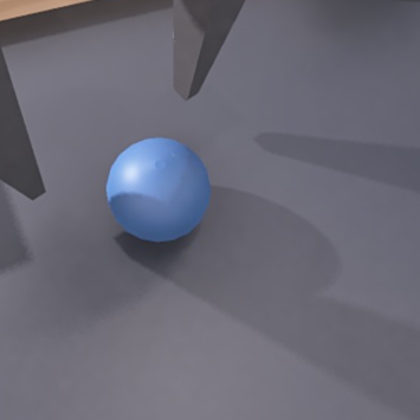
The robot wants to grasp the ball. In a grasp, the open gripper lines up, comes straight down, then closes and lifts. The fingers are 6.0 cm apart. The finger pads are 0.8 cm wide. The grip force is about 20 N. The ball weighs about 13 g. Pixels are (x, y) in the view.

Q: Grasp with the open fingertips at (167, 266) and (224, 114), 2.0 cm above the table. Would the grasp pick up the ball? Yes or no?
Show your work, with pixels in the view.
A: Way in: clear.
The fingers overlap it by 1.2 cm from their tips.
They meet a corner or a slope.
That's too steep for friction to hold.
Answer: No
